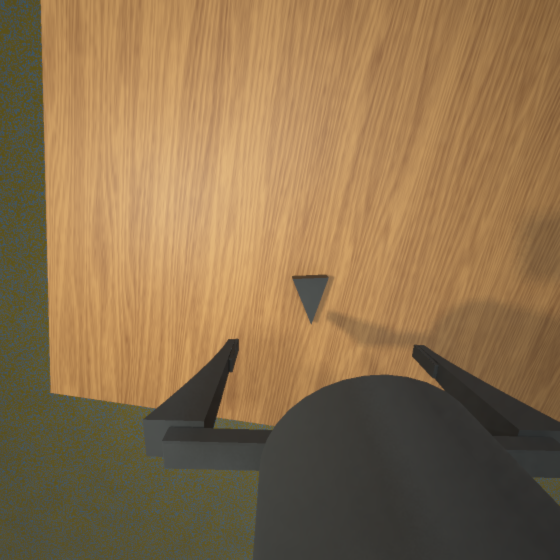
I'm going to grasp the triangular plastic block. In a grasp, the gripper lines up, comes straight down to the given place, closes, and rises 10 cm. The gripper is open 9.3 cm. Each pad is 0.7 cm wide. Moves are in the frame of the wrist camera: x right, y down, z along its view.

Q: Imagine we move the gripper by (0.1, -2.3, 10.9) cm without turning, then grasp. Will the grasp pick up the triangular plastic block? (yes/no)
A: yes
